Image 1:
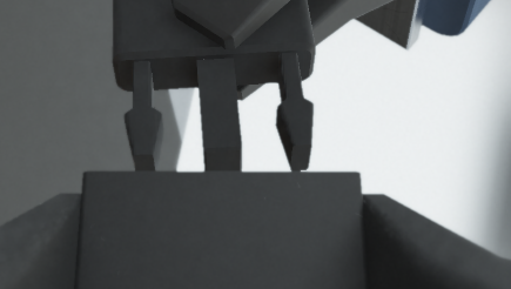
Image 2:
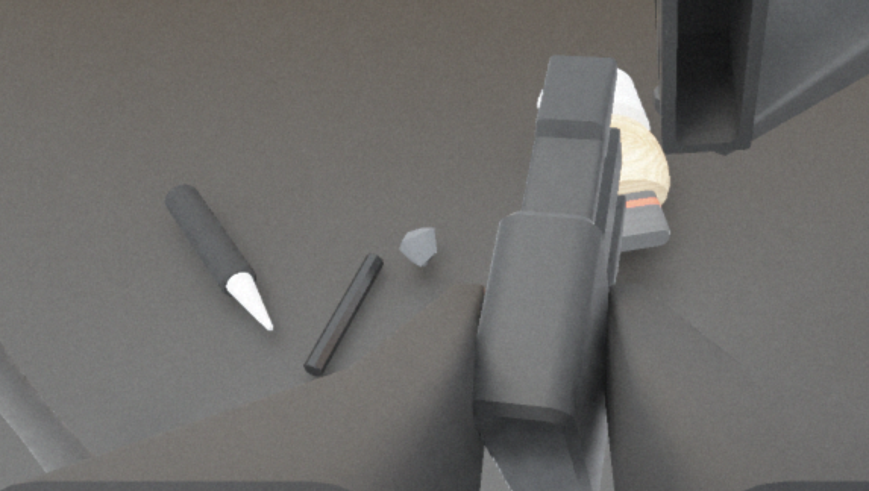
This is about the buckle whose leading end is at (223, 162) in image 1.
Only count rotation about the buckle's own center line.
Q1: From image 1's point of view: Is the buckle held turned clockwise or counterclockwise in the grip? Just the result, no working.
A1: Clockwise
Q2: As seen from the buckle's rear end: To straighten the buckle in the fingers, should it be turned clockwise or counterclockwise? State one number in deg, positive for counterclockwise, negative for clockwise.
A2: -6
